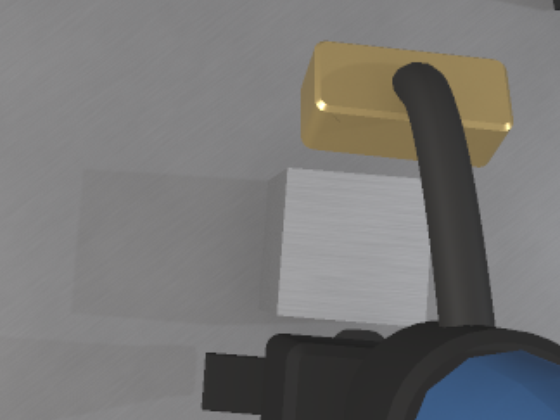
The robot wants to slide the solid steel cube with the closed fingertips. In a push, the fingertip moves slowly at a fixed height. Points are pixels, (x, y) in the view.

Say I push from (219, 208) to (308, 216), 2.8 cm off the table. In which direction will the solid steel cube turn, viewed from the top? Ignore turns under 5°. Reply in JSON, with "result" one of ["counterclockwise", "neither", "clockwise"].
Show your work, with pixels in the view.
In the view, it goes mostly right.
The center of mass is at (341, 248).
The push's line passes above the center of mass.
Pushing right, above the center of mass, turns it clockwise.
Answer: {"result": "clockwise"}
